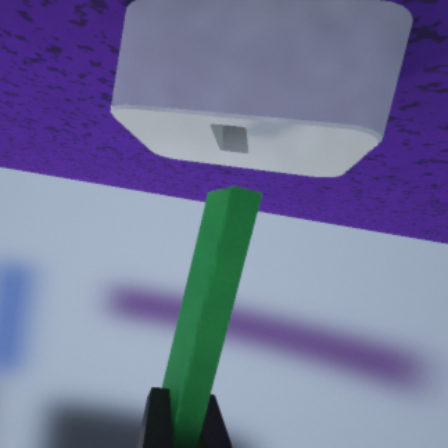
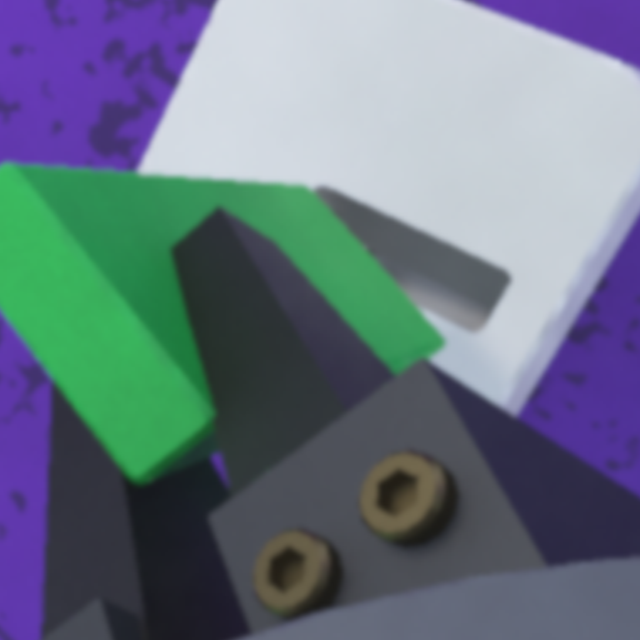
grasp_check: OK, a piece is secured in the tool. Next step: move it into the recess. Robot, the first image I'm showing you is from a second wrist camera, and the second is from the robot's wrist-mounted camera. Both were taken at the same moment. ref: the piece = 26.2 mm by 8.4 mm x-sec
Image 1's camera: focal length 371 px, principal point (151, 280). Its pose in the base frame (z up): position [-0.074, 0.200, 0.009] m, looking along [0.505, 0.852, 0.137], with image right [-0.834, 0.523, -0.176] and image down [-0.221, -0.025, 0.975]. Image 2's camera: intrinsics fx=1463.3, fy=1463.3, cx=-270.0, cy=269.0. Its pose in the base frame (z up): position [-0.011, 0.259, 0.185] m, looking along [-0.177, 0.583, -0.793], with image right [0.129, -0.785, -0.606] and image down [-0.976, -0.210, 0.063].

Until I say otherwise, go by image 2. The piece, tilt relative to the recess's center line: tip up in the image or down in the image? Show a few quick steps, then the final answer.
Tip at (348, 281)
50 mm back along its center line: (218, 299)
If it were straight, that would be at (208, 317)
The difference has a component of 18.6 px up in the image
At about 10.24 px/mm, that's 18.6 / 10.24 = 1.8 mm
Its back end leans asin(1.8 / 50) = 2° that way, so its tip points down in the image
Answer: Down

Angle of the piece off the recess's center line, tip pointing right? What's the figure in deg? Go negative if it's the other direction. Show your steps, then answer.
Tip at (348, 281)
50 mm back along its center line: (218, 299)
If it were straight, that would be at (208, 317)
The difference has a component of 8.6 px right
At about 10.26 px/mm, that's 8.6 / 10.26 = 0.8 mm
Its back end leans asin(0.8 / 50) = 1° that way, so its tip points left
Answer: -1

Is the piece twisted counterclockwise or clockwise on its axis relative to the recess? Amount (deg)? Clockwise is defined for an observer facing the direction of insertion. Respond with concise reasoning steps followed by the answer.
Across its tip, its midline runs from (281, 206) to (418, 360)
Matched to the recess, that would run from (257, 235) to (445, 330)
So it's rolled about 22° clockwise
Answer: Clockwise, 22°

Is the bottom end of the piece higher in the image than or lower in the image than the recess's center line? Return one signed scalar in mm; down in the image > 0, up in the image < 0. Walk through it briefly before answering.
Tip at (348, 281), recess at (395, 256)
Gap along the axis ≈ 14.0 mm
Pushed straight in, it lands at (377, 274)
Its miss has a component of 18.2 px down in the image
Scale that way ≈ 7.59 px/mm
Offset = 18.2 / 7.59 = 2.4 mm
Answer: 2.4
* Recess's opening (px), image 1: (231, 140)
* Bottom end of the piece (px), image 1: (232, 192)
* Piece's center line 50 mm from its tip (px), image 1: (192, 354)
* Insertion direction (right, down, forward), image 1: [0.18, -0.97, -0.14]
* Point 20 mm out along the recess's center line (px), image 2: (354, 266)
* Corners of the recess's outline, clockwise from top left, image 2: (317, 180), (516, 274), (479, 337), (285, 240)
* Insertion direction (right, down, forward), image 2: [0.61, -0.06, 0.79]
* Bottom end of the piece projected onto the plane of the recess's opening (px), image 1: (242, 142)
